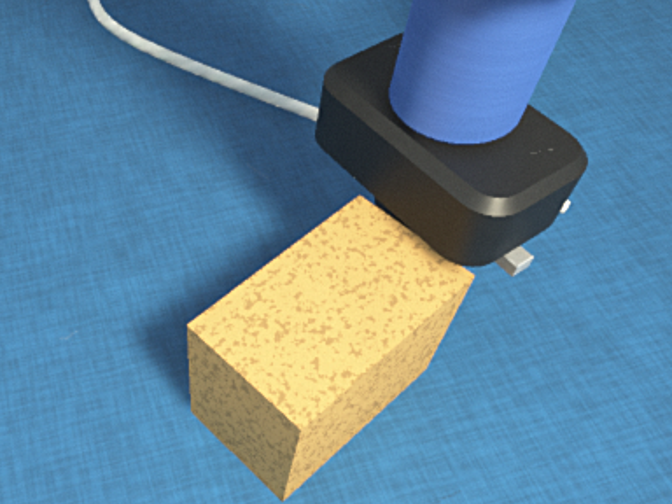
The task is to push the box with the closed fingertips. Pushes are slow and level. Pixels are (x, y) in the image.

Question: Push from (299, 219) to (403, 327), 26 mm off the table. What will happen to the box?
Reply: It slides, and turns clockwise by about 50° (seen from above).
